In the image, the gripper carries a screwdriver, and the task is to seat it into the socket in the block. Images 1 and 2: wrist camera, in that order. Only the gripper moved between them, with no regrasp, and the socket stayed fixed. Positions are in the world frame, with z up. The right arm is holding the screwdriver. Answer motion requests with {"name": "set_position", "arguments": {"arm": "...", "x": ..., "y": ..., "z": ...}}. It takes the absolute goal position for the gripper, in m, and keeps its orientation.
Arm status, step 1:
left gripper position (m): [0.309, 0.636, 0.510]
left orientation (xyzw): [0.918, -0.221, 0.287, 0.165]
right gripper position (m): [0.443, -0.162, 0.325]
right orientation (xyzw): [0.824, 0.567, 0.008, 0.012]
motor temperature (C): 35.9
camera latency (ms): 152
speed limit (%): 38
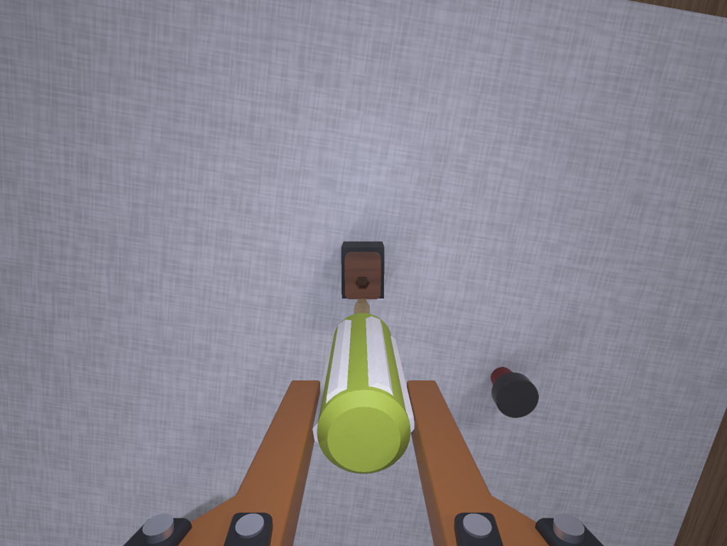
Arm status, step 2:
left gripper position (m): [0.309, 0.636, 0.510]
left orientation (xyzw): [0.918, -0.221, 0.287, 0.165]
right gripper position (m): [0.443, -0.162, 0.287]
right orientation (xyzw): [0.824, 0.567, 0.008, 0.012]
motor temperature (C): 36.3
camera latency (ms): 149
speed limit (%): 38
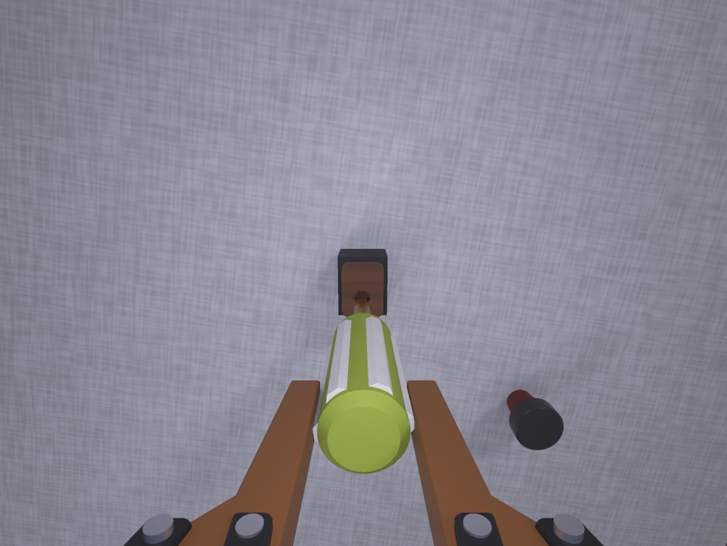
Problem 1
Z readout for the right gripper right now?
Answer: 0.287

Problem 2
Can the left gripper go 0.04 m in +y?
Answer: {"name": "set_position", "arguments": {"arm": "left", "x": 0.309, "y": 0.676, "z": 0.510}}
